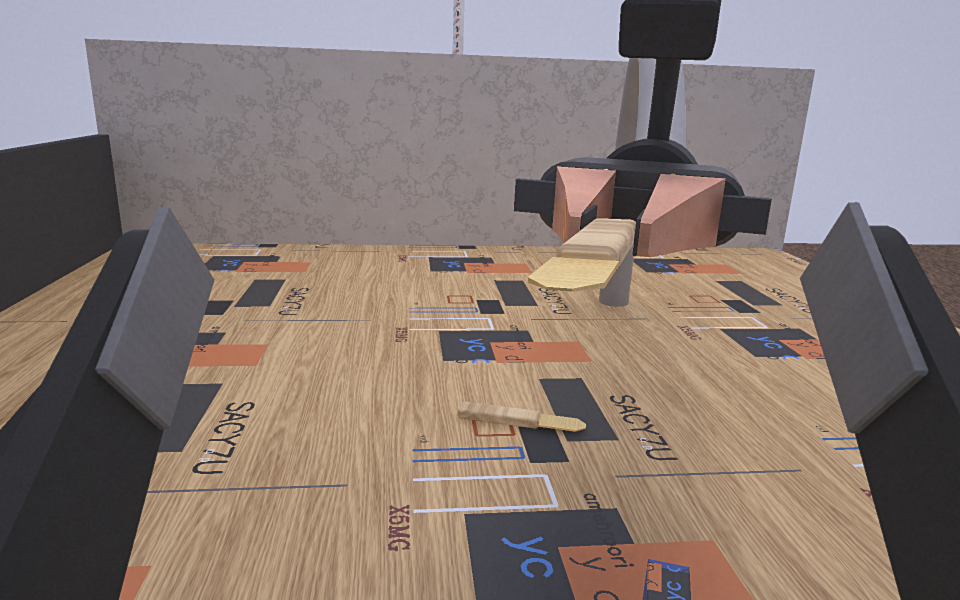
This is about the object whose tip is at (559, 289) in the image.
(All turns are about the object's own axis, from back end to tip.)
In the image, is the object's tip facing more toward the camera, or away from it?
Toward

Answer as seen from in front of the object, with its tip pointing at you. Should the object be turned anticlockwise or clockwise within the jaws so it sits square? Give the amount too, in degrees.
Clockwise, 3 degrees

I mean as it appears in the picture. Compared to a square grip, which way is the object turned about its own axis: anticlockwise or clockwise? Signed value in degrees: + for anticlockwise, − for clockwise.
3

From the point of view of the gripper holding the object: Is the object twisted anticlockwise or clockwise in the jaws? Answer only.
Clockwise

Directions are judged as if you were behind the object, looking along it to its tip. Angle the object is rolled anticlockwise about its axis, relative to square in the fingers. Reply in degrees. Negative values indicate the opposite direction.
-3
